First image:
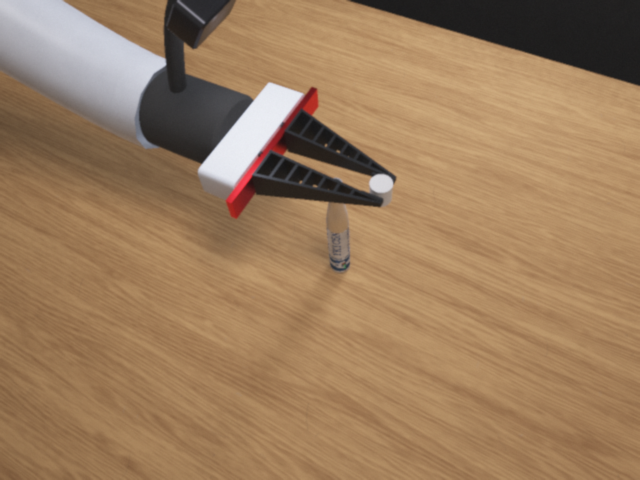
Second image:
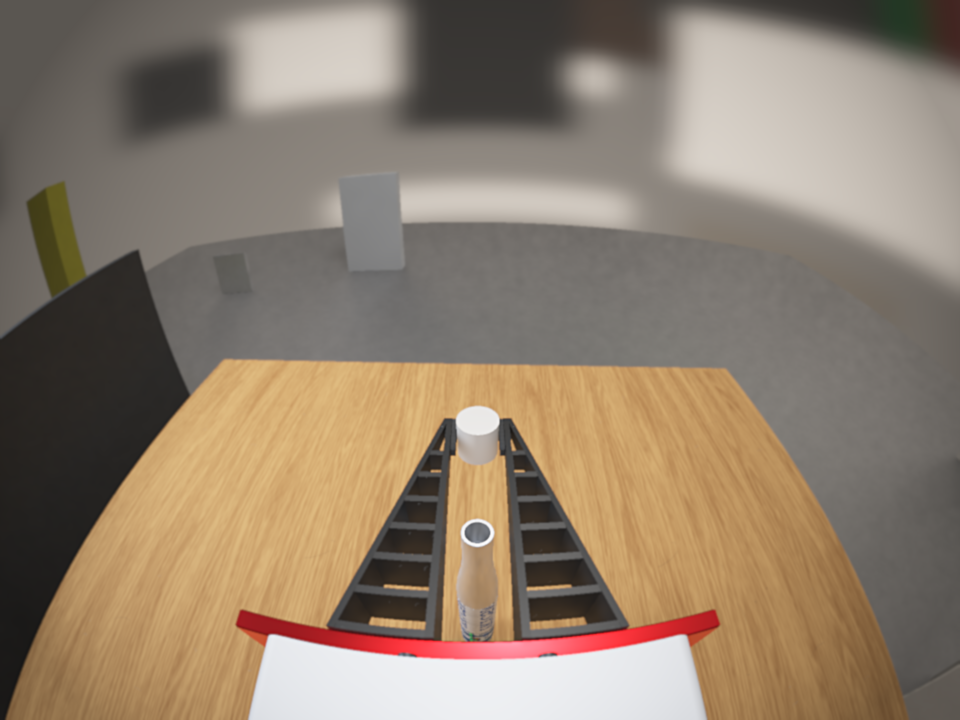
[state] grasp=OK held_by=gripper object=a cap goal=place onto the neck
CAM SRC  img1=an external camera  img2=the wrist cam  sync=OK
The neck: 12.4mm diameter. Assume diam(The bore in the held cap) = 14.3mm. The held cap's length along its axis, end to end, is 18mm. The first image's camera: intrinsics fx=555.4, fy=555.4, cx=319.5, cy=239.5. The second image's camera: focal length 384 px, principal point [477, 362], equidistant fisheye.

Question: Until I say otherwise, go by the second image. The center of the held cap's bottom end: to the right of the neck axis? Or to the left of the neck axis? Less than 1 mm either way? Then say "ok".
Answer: ok
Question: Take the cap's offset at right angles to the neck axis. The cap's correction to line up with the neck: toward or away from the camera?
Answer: Toward
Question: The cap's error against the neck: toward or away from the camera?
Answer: Away
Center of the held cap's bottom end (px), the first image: [380, 198]
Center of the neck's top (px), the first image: [335, 183]
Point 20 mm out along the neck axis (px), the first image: [334, 167]
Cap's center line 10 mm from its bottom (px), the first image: [380, 190]
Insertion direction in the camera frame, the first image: [0.06, 0.54, 0.84]
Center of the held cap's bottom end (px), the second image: [477, 450]
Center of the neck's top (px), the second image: [477, 532]
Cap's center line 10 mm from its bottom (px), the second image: [477, 434]
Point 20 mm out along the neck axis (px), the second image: [477, 501]
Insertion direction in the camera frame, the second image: [0.00, 0.84, 0.54]
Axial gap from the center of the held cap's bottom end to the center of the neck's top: 0.0038 m
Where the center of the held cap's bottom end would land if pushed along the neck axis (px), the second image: [477, 456]
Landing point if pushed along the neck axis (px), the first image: [380, 200]
